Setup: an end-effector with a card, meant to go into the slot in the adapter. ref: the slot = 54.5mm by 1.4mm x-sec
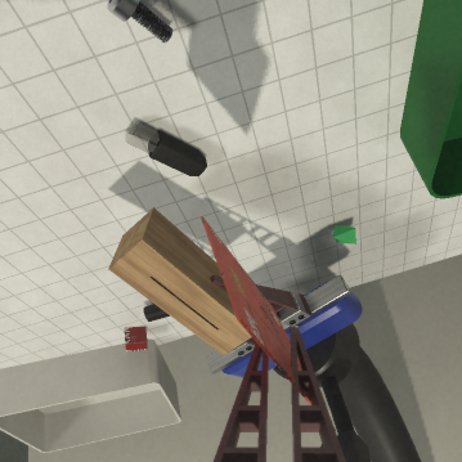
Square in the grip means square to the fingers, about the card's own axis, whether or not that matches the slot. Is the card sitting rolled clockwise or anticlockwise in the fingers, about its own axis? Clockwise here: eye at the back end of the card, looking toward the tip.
Anticlockwise

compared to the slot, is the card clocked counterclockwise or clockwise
clockwise

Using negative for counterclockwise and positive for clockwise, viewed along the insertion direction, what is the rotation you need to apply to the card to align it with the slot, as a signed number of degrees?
-9°

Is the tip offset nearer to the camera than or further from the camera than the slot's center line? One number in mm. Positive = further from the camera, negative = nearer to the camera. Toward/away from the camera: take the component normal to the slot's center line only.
-67.3

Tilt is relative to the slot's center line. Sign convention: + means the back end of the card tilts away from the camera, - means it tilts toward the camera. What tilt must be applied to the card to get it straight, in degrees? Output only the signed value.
+13

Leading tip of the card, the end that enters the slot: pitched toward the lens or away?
Away

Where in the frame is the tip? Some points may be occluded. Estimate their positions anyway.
(238, 264)

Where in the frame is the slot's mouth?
(186, 304)

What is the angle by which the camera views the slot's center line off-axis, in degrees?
40°

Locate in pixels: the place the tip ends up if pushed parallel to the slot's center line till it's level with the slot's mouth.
(241, 211)
